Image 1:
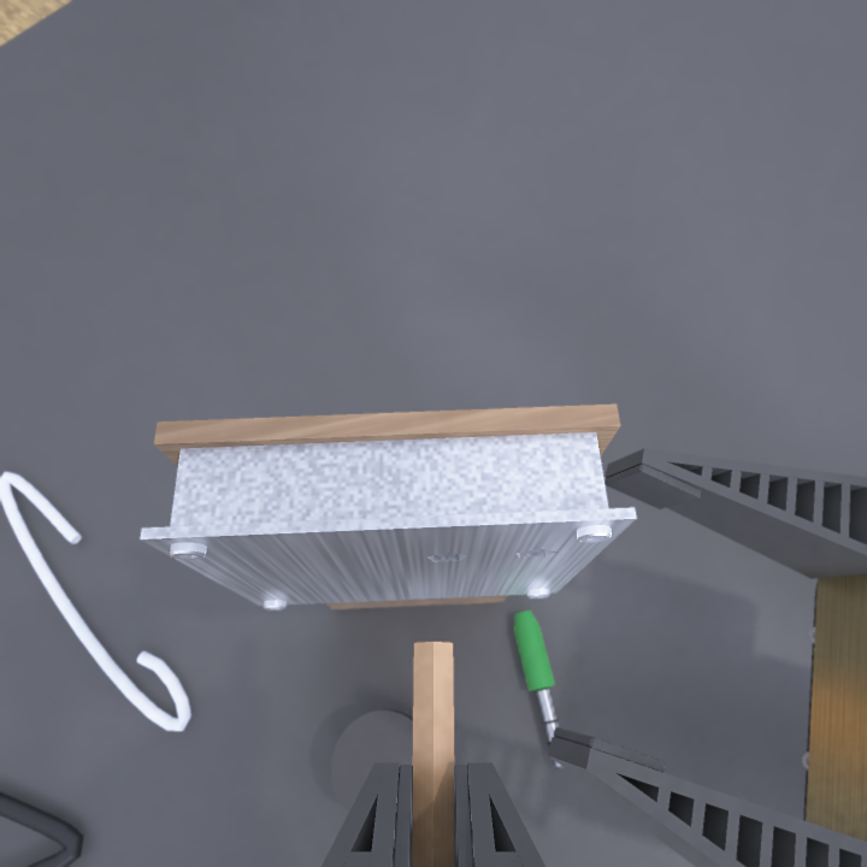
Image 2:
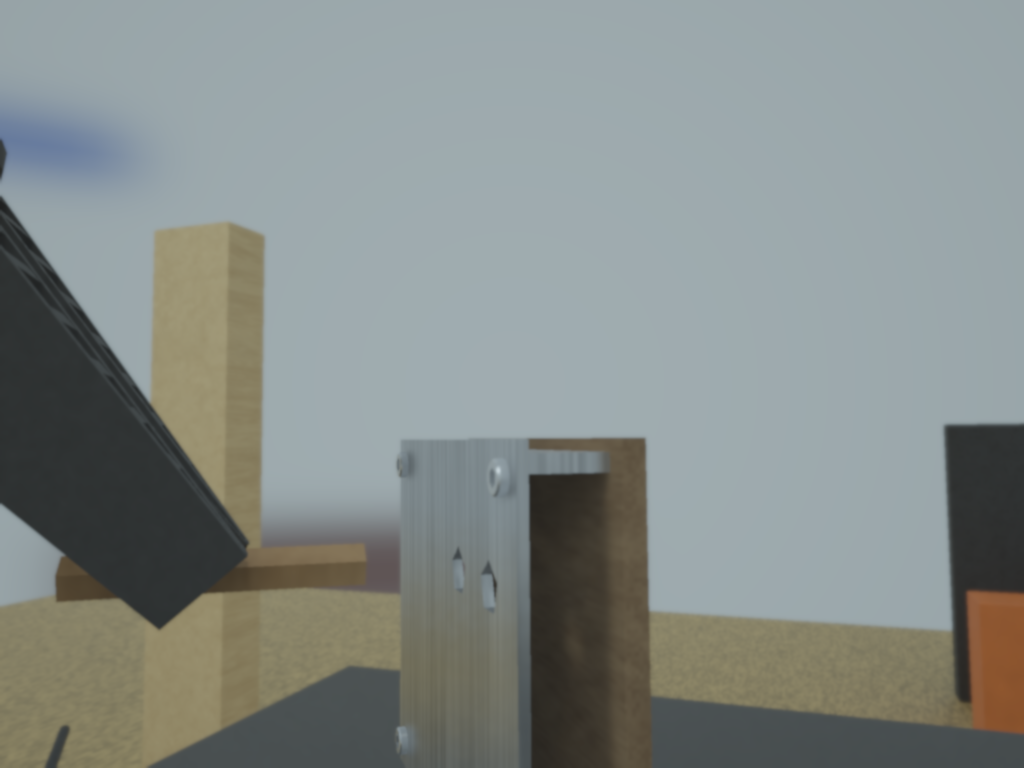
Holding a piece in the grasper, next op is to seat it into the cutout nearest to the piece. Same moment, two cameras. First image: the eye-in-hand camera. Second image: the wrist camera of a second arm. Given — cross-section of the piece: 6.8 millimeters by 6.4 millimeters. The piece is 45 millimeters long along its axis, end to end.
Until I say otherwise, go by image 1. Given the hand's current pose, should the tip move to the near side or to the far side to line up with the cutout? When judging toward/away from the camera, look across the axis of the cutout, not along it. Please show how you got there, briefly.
Image 1: tip at x=433, y=643, cutout at x=447, y=557
Image 2: tip at x=364, y=565, cutout at x=458, y=570
Let g be the gap along the axis, d the offset away from image 1's camera, and s the offset to the right in image 1
s ≈ -3.2 mm
In image 1 it looks 14.7 mm out along the axis: 0.98 g + 0.21 d = 14.7
In image 2 it looks -1.9 mm across the axis (down is positive): 0.99 d + 0.15 s = -1.9
Solving: g = 15.3 mm, d = -1.4 mm
=> Far side
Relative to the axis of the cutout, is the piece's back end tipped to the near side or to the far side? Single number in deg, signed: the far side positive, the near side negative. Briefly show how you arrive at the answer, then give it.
If it were straight, the piece would be seen about 85° from end-on
It's seen about 85° from end-on
Its back end leans 85 - 85 = 0°
=> 0
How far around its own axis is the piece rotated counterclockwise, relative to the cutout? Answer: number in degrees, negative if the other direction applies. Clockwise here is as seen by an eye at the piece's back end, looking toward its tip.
0
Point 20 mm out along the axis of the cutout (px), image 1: x=453, y=671
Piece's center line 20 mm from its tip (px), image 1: x=433, y=772
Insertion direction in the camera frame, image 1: [-0.04, -0.91, 0.40]
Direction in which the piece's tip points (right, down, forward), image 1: [0.00, -0.91, 0.41]
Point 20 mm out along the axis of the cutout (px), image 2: x=338, y=578
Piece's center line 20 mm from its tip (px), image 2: x=237, y=571
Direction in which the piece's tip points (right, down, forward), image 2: [0.96, 0.02, 0.29]
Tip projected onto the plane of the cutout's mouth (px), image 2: x=453, y=559
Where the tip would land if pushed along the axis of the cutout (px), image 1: x=430, y=556
